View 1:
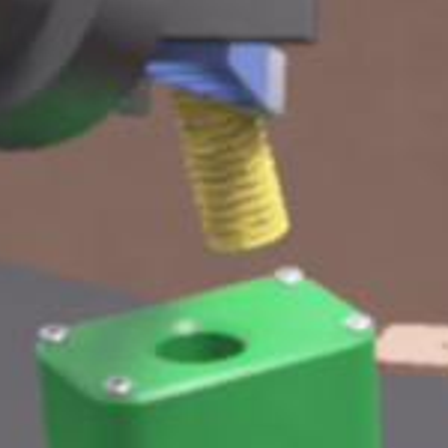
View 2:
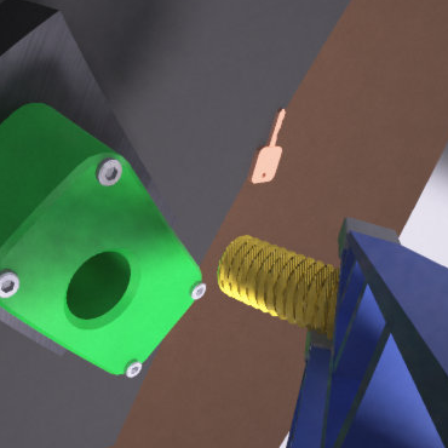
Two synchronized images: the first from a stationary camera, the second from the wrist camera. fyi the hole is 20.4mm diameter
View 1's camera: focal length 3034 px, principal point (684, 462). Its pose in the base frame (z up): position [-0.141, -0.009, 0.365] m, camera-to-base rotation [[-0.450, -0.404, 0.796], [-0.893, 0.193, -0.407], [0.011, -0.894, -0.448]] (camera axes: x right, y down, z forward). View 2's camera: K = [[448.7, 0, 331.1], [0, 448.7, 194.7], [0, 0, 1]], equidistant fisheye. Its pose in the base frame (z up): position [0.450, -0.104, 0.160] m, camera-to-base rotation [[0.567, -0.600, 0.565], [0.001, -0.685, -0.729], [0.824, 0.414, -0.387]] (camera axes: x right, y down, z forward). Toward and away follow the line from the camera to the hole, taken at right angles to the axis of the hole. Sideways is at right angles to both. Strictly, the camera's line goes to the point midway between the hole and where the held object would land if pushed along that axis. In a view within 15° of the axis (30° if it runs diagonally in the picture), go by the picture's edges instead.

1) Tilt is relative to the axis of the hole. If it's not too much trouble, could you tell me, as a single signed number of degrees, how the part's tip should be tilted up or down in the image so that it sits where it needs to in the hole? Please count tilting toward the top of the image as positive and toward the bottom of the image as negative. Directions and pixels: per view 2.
+8°
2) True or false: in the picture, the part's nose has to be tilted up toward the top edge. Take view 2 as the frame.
True
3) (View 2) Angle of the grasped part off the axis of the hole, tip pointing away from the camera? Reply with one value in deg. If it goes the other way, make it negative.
6
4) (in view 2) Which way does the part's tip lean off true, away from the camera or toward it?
Away
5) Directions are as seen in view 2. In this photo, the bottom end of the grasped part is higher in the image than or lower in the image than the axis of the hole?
higher
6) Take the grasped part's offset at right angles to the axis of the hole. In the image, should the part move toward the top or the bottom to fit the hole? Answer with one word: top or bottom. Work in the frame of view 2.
bottom
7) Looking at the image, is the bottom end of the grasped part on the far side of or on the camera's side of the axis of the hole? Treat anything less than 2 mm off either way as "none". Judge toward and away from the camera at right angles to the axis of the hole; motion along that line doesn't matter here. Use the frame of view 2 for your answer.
far side
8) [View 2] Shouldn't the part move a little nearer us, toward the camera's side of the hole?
Yes
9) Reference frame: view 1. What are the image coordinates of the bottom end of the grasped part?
(247, 235)
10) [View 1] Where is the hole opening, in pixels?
(200, 341)
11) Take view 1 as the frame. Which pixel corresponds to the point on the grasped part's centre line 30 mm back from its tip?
(217, 115)
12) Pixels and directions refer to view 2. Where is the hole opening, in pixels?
(104, 290)
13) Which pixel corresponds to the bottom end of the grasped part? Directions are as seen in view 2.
(236, 264)
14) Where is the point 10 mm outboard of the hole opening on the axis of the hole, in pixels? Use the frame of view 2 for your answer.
(127, 312)
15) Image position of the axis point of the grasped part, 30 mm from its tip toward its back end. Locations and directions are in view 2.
(319, 297)
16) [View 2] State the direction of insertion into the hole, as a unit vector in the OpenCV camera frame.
[-0.82, -0.41, 0.39]
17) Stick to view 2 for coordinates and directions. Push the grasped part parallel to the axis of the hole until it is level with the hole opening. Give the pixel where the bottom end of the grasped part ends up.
(219, 253)
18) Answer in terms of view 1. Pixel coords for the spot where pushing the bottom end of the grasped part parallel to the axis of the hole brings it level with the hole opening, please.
(249, 265)
